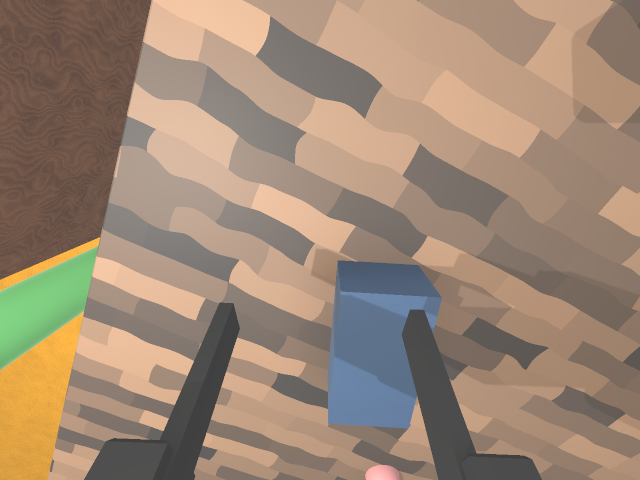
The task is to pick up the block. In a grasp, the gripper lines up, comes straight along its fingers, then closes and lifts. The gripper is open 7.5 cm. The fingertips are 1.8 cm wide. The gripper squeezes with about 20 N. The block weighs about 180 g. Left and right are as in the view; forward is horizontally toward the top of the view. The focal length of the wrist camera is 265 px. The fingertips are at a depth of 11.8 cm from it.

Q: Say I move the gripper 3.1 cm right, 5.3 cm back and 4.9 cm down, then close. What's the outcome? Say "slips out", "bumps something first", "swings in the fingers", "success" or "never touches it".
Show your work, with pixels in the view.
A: Open fingertips: [313, 336] and [423, 340]
Their height above the table: 1.2 cm
Way in: clear.
The fingers overlap it by 3.0 cm from their tips.
Width at the pads: 5.3 cm
Once gripped, the pads press on it head-on.
Weight: about 180 g
Center of mass: [373, 344]
The pads can hold that.
Answer: success

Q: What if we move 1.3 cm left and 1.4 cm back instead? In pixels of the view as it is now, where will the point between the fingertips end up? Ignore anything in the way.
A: [292, 343]

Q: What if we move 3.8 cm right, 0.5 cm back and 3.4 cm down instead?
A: [388, 290]
